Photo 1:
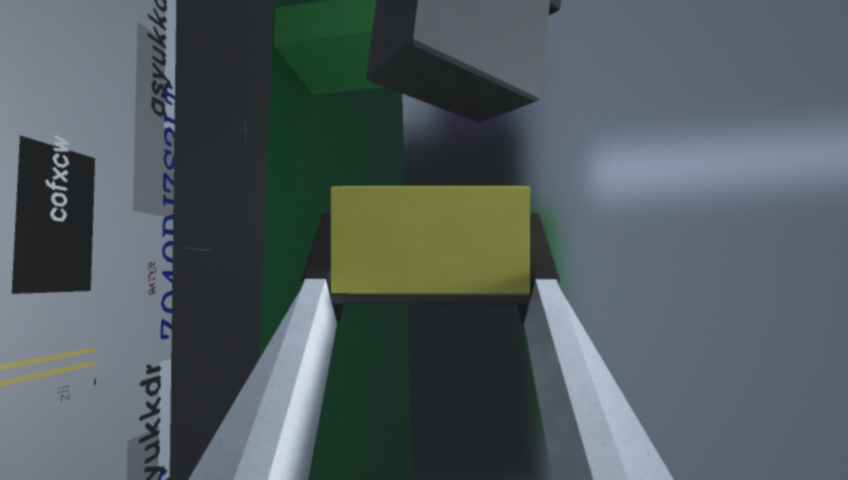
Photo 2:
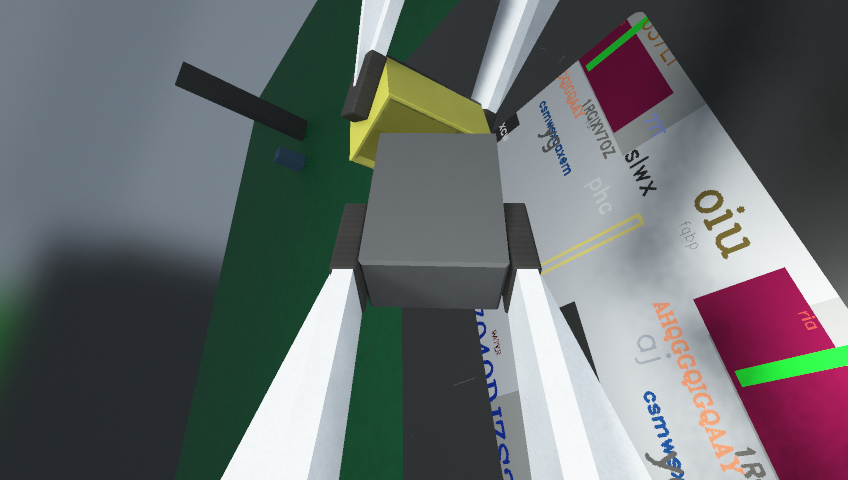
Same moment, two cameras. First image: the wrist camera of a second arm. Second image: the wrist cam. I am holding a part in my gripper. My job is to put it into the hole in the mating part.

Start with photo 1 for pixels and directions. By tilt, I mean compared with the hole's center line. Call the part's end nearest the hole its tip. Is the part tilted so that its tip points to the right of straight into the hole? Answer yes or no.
no
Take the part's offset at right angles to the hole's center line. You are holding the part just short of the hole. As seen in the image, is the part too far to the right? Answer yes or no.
Yes
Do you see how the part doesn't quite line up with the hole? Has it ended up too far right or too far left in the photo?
It's ended up too far right.
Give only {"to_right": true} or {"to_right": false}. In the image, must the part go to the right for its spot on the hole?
{"to_right": false}
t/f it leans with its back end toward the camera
false
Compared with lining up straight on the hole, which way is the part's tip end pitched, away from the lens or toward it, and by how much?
Toward the lens, 5°
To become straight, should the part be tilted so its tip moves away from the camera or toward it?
It should be tilted so its tip moves away from the camera.
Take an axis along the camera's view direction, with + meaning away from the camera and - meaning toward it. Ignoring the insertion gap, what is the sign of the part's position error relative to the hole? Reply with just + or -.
-
